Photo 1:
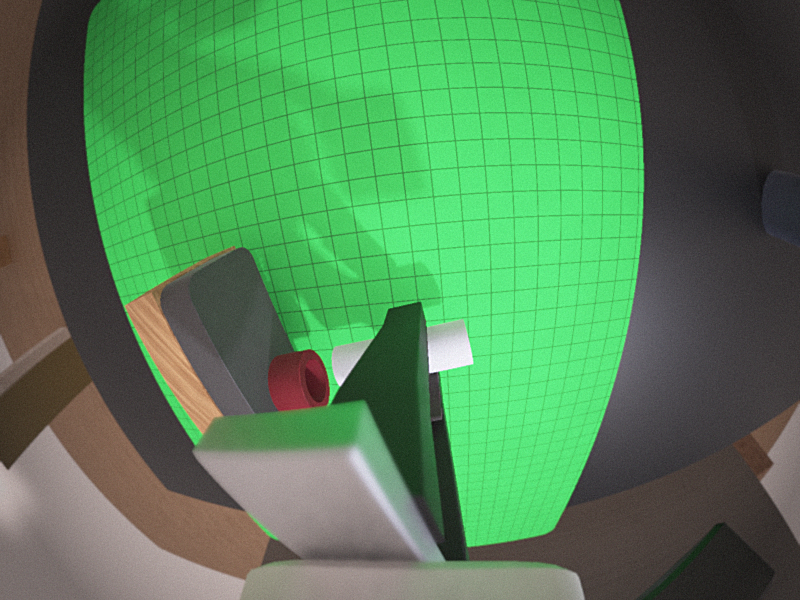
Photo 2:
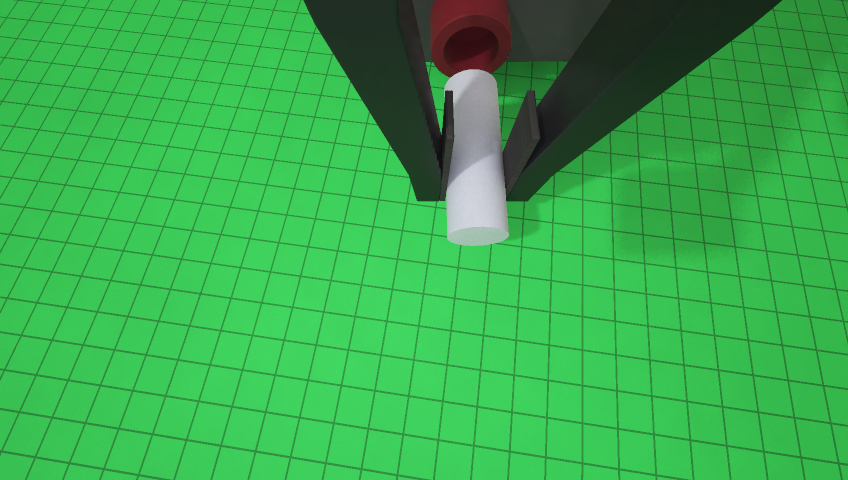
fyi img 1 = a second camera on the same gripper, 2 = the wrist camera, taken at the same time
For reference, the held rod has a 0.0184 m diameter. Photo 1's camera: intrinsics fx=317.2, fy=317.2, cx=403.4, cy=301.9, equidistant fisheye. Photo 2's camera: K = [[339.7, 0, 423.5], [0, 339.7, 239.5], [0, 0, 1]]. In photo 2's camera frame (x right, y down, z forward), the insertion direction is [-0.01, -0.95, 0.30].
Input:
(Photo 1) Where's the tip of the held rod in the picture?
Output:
(340, 367)
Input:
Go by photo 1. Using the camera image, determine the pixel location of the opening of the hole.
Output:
(316, 380)
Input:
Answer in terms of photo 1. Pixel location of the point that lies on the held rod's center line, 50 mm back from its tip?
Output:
(457, 343)
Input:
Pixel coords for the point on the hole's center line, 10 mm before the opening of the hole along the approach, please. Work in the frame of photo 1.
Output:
(337, 376)
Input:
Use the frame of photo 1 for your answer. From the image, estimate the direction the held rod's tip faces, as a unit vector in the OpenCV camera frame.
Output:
[-0.97, 0.22, 0.13]
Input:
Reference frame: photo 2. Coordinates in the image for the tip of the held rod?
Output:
(470, 89)
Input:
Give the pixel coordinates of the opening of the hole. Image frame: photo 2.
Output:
(470, 51)
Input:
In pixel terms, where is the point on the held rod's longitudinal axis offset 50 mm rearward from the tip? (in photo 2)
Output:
(477, 224)
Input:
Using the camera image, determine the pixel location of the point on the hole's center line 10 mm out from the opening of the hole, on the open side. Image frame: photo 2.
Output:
(472, 75)
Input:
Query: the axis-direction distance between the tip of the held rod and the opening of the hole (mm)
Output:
10.1 mm
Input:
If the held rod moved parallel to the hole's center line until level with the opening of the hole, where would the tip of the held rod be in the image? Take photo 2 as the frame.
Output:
(468, 66)
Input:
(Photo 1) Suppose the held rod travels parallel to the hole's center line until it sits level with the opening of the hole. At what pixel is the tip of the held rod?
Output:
(319, 371)
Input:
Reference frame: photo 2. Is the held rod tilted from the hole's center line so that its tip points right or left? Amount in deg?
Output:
0°
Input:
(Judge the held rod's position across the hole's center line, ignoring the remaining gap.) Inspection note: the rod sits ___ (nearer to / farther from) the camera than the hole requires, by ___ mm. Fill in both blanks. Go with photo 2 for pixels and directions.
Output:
Farther from, 6.6 mm
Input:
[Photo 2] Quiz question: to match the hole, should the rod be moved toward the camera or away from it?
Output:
Toward it
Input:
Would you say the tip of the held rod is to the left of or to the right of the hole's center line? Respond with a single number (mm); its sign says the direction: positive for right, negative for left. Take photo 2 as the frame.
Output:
-1.0
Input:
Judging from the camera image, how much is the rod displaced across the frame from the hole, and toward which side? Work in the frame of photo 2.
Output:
1.0 mm toward the left
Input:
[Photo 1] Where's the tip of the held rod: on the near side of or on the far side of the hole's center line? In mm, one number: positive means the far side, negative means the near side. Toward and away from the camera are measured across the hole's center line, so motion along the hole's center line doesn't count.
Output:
5.5
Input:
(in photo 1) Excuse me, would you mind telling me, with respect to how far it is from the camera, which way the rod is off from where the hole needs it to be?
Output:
Too far from the camera
